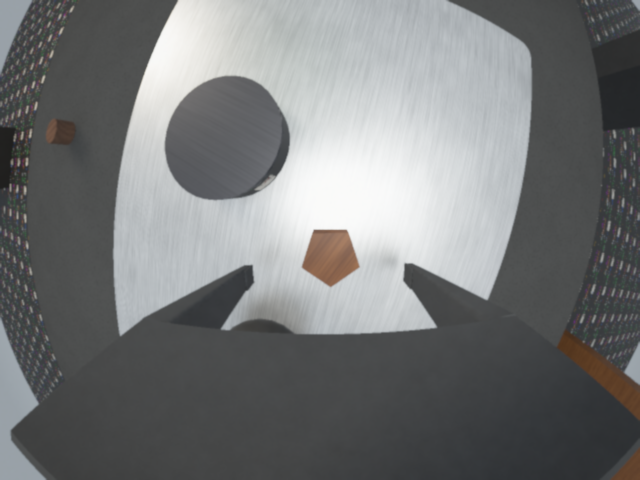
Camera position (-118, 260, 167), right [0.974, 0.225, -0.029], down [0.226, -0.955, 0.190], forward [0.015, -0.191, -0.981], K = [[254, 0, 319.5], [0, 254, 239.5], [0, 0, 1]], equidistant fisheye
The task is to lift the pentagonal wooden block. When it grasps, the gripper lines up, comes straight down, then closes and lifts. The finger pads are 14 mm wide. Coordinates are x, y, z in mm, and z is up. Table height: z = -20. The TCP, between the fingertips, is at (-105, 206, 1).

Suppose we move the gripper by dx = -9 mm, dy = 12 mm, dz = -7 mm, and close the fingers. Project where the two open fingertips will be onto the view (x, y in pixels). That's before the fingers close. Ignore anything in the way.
(247, 252) and (393, 251)

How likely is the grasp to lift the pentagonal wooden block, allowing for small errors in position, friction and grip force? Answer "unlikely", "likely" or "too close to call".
likely
